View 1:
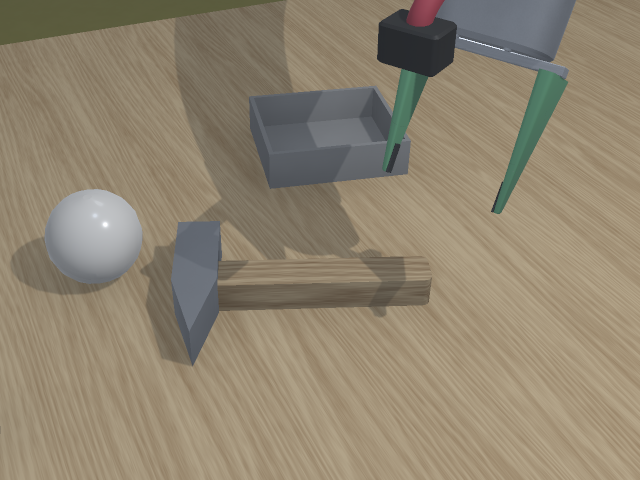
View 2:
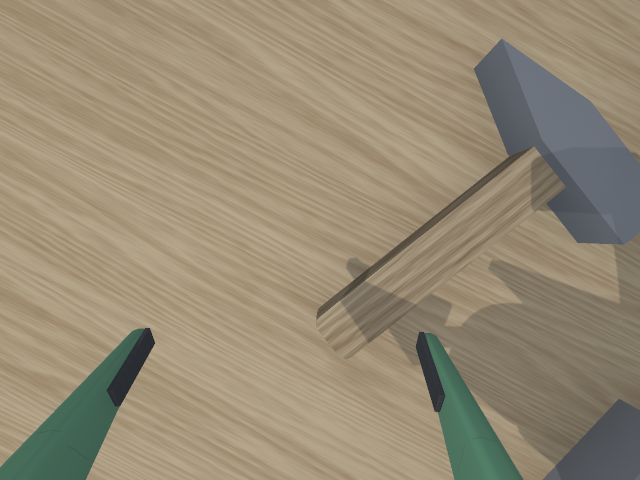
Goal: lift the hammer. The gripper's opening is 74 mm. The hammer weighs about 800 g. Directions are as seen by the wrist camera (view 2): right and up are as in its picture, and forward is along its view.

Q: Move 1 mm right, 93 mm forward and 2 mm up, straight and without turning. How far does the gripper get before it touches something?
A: About 87 mm

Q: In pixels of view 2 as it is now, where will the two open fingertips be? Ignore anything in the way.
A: (237, 283) and (369, 285)

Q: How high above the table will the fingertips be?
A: 18 mm

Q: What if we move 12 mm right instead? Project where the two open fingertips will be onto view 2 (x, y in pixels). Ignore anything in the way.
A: (194, 335) and (458, 339)
